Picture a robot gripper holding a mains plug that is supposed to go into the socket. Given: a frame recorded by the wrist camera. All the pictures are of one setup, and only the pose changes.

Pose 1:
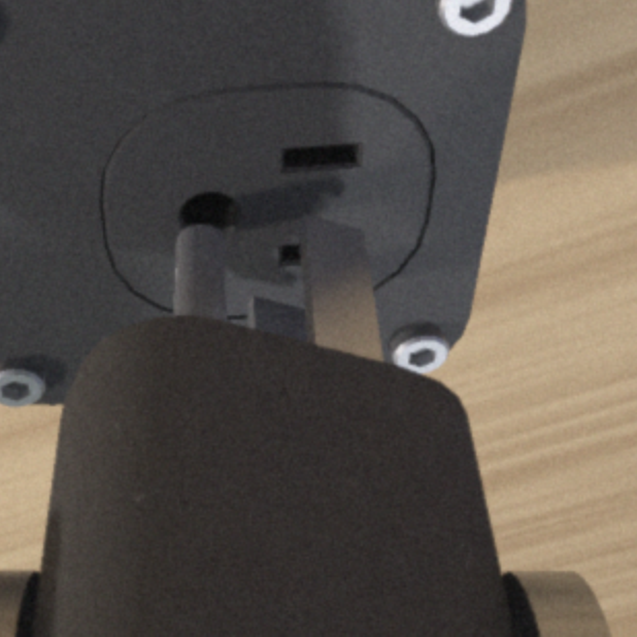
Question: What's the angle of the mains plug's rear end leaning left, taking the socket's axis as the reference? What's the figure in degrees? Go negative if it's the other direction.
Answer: +6

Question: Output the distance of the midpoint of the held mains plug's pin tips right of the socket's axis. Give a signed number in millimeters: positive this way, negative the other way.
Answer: -2.0

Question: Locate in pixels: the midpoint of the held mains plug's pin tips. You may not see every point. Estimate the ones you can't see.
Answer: [256, 253]

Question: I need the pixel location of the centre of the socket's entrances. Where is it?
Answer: [268, 211]

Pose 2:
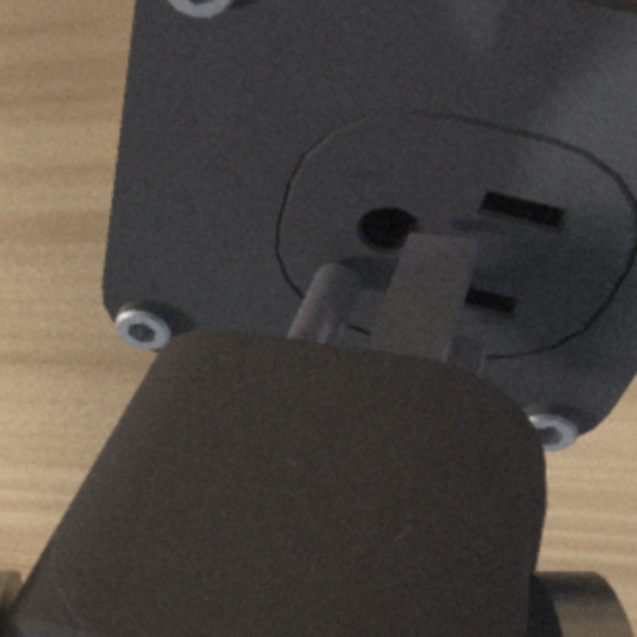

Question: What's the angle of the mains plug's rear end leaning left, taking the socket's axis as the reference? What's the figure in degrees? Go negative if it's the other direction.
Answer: +11

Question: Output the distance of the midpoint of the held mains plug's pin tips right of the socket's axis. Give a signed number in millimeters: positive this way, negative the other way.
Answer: -4.7

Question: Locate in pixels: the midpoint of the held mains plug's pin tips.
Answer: [397, 284]

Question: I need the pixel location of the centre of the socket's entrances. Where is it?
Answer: [449, 245]

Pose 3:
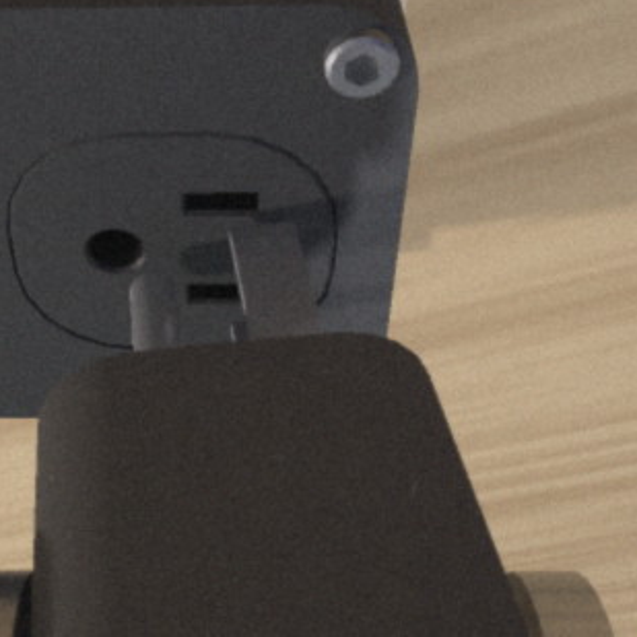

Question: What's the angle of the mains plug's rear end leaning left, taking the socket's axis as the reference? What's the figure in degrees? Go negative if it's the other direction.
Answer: -7

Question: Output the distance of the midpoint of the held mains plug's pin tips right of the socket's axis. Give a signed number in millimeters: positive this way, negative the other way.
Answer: +4.0

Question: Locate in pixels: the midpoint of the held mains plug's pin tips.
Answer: [210, 280]

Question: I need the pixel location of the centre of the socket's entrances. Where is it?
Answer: [172, 251]

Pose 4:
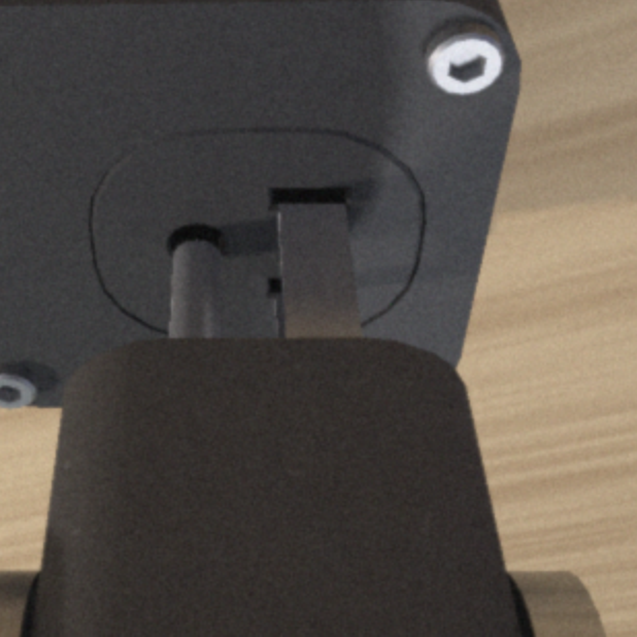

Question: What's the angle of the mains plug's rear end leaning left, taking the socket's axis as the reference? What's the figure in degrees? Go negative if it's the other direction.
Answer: 0

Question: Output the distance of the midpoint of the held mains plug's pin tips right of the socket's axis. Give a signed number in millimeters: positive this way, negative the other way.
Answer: 0.0

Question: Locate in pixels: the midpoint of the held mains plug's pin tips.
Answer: [256, 253]

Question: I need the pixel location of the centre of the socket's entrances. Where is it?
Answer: [256, 245]

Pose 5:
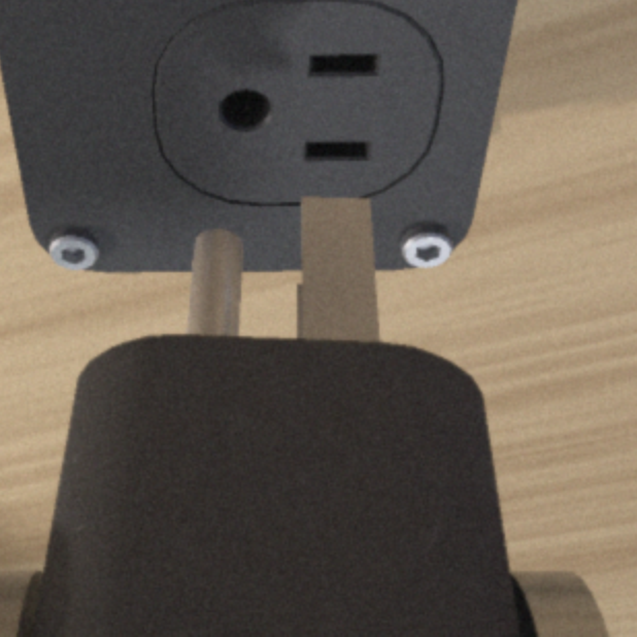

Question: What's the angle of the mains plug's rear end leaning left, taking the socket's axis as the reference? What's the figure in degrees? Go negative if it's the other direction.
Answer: +3

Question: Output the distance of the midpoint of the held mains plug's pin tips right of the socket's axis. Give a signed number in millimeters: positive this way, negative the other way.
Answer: -3.0

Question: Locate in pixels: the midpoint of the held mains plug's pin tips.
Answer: [278, 243]

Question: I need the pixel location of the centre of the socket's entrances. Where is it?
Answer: [296, 110]
